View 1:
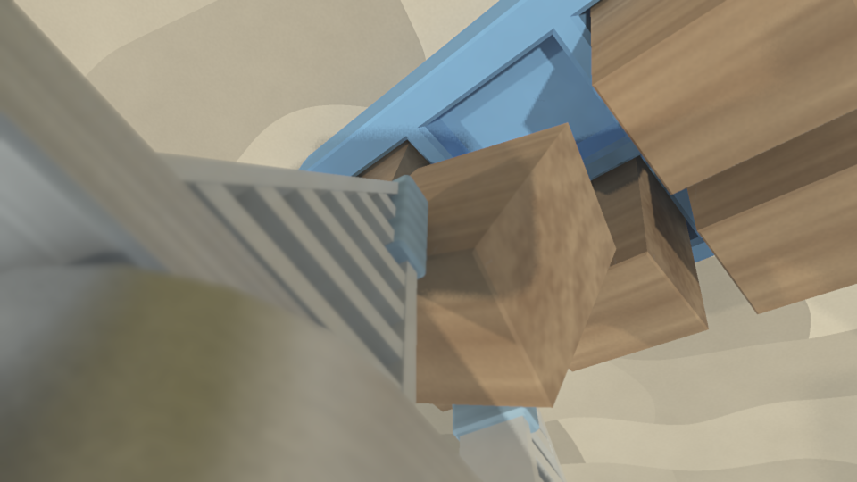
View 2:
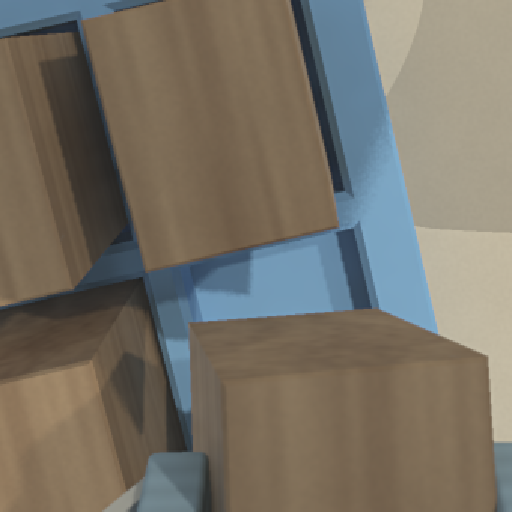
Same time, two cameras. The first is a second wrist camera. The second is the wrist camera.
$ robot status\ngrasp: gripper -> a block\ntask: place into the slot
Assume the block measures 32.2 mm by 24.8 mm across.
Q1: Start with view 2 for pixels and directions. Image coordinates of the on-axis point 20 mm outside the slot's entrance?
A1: [290, 410]

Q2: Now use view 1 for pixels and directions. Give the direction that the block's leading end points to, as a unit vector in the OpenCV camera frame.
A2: [0.46, -0.53, 0.72]

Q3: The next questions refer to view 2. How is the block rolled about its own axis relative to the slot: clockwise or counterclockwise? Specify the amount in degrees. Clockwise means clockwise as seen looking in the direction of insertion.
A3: clockwise, 12°

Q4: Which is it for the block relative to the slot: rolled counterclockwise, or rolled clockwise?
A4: clockwise

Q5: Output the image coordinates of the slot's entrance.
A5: [292, 356]

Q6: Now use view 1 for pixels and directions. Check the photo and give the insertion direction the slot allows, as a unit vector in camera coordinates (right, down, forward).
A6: [0.21, -0.65, 0.73]

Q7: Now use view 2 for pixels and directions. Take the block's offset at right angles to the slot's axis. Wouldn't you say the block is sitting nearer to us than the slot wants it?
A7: No

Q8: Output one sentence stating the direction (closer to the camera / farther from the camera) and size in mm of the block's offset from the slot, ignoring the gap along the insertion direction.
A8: The block is 0.8 mm farther from the camera.

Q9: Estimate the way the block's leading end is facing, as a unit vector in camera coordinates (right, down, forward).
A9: [-0.21, 0.09, 0.97]

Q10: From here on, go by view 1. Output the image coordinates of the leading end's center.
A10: [512, 205]

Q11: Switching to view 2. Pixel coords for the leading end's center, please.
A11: [289, 441]

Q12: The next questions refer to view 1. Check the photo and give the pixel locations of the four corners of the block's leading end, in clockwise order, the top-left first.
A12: [420, 169], [567, 124], [613, 246], [469, 267]

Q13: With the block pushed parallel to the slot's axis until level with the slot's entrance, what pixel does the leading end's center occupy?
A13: [524, 132]

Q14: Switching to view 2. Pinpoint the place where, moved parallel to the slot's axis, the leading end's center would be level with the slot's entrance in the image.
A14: [292, 361]

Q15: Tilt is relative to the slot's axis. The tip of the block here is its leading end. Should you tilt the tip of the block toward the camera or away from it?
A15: toward

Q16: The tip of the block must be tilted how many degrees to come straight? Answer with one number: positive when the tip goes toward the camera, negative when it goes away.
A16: +12°

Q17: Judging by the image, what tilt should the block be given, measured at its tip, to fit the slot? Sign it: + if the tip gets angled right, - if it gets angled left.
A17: 11°

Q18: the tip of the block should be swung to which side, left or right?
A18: right

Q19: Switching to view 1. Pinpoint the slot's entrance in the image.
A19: [521, 133]

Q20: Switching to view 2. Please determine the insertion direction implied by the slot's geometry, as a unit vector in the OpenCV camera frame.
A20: [-0.01, -0.10, 1.00]

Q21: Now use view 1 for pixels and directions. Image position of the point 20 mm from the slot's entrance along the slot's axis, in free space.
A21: [512, 183]

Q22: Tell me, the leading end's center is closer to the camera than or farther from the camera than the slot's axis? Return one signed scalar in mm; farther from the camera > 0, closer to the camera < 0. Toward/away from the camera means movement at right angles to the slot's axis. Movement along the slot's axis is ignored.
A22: -0.4

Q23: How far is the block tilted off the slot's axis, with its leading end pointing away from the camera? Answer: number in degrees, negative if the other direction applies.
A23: 4
